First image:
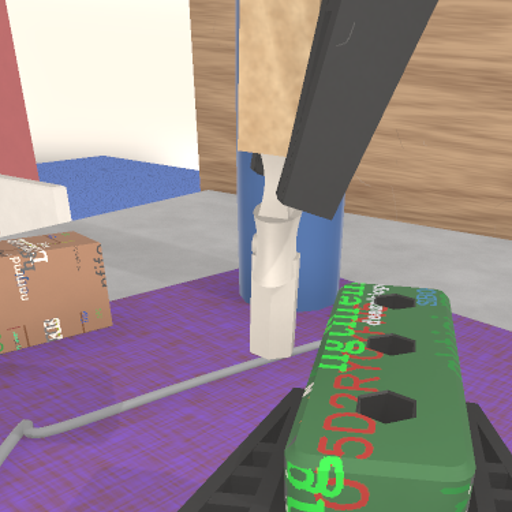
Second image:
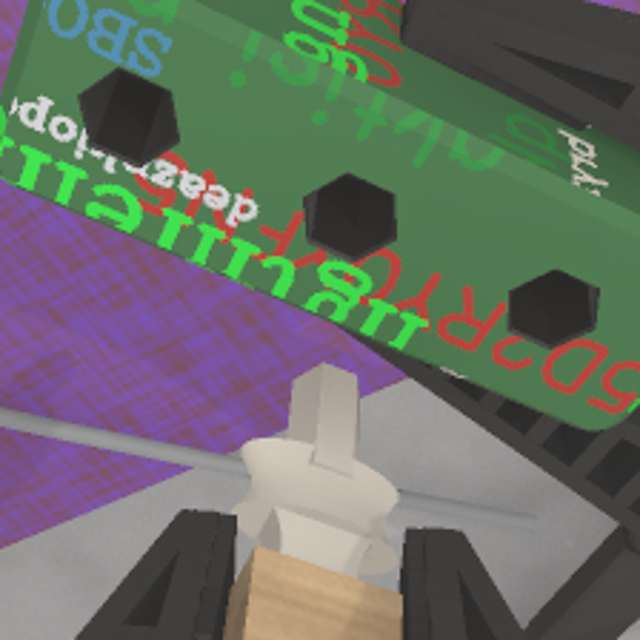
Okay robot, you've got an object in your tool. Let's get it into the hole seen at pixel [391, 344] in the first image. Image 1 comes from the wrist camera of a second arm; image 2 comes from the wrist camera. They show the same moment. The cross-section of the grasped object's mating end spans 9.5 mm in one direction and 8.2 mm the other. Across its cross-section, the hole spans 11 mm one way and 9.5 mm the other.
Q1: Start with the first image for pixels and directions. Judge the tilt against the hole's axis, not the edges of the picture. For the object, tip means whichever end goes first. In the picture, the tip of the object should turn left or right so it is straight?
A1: right
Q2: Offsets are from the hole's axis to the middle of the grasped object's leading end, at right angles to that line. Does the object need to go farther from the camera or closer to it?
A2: Farther from the camera, by 6.2 mm.
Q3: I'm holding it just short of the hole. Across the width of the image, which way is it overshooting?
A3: To the left.
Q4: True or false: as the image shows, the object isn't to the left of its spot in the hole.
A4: False
